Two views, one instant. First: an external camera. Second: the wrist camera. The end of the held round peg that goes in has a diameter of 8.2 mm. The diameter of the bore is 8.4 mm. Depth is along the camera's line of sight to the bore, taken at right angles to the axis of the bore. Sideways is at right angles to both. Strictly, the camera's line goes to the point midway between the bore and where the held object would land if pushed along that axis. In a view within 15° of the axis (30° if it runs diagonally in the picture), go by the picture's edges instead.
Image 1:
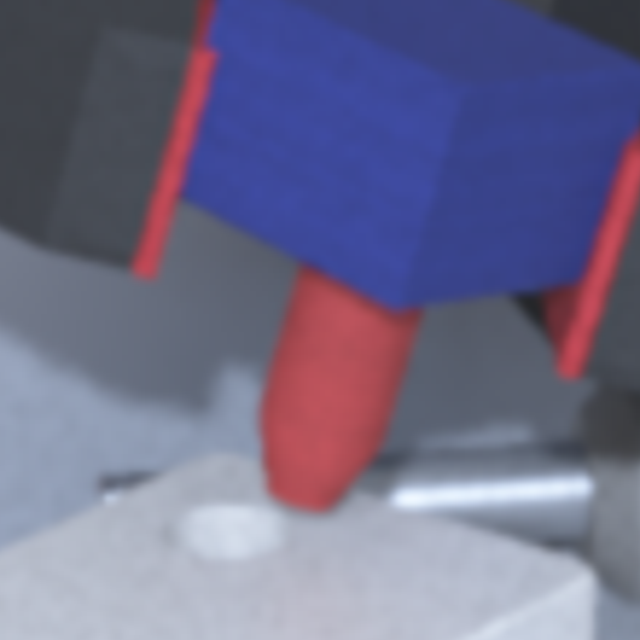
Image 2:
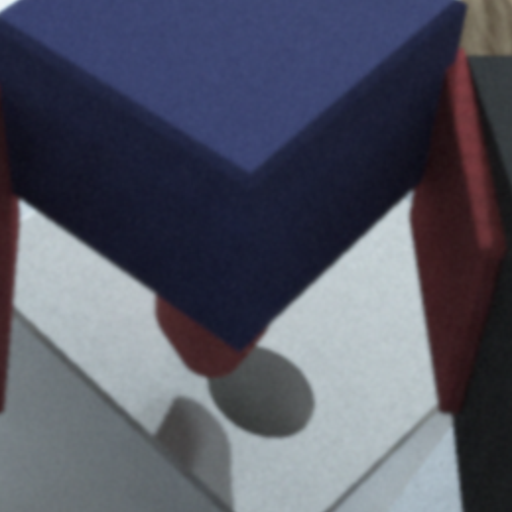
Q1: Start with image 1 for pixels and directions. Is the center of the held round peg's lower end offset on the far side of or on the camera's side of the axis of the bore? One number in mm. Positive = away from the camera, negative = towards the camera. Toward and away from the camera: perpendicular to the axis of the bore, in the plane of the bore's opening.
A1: -0.6

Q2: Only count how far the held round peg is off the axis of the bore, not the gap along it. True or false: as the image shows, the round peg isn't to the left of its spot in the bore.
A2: True

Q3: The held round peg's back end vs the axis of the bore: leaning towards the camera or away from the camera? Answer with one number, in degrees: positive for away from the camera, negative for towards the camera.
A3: 2.3

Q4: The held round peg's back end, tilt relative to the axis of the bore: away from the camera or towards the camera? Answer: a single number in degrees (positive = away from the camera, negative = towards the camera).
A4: 2.3

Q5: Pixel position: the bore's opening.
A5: x=226, y=531

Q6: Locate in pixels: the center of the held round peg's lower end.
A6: x=299, y=495

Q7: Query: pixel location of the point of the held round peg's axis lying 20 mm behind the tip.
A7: x=387, y=202

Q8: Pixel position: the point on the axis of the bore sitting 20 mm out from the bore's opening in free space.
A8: x=218, y=236

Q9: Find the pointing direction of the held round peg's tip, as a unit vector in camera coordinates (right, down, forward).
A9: [-0.20, 0.88, 0.44]

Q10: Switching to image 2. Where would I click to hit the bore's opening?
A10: x=261, y=390

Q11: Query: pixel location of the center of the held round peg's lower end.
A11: x=211, y=352

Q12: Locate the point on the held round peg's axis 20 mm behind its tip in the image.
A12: x=220, y=156

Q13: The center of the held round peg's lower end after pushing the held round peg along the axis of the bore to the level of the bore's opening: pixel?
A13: x=200, y=373

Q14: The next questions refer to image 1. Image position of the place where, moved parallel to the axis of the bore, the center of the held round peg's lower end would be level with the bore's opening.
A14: x=300, y=532
